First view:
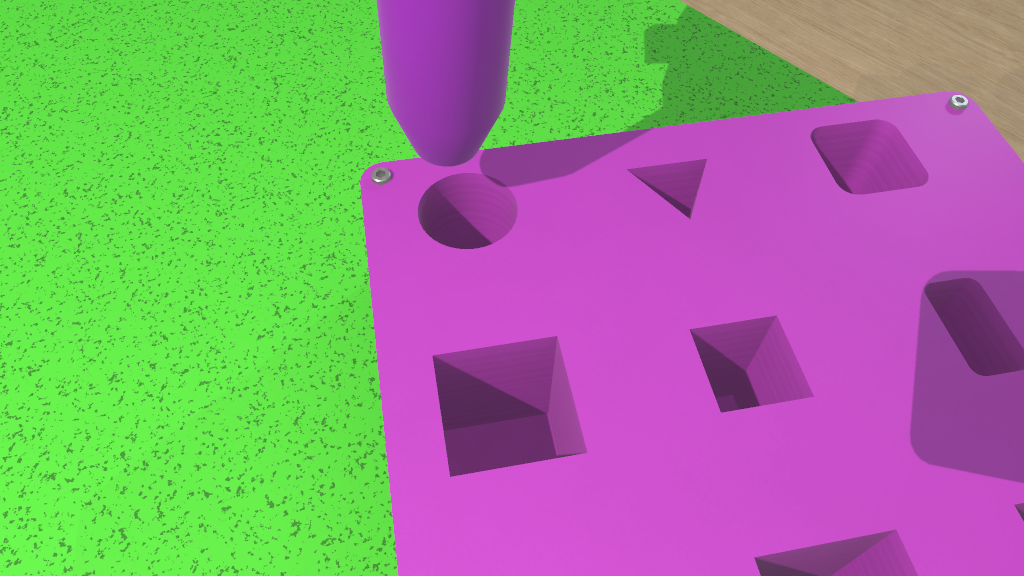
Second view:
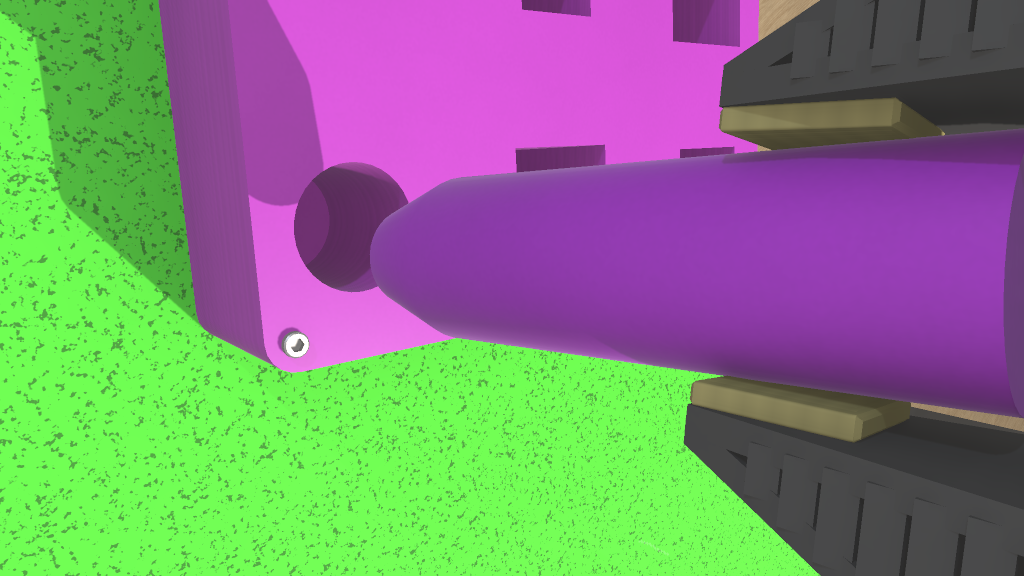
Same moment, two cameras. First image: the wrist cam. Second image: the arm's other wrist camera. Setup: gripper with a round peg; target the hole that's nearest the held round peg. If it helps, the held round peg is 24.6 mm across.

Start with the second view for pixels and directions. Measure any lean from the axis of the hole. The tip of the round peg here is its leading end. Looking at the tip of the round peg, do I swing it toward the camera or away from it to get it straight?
Away

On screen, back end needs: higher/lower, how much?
Lower, 4°

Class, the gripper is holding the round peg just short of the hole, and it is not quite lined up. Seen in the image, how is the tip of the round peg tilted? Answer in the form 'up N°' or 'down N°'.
down 4°

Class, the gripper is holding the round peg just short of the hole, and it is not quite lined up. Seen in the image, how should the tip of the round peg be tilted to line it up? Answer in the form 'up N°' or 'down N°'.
up 4°

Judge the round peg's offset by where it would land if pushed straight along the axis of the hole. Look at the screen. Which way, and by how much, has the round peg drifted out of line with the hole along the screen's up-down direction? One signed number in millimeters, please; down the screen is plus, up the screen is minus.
+4.0 mm

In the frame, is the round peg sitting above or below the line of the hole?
Below

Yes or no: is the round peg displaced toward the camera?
Yes

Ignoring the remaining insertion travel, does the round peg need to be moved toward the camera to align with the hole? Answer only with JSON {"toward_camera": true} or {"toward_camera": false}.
{"toward_camera": false}
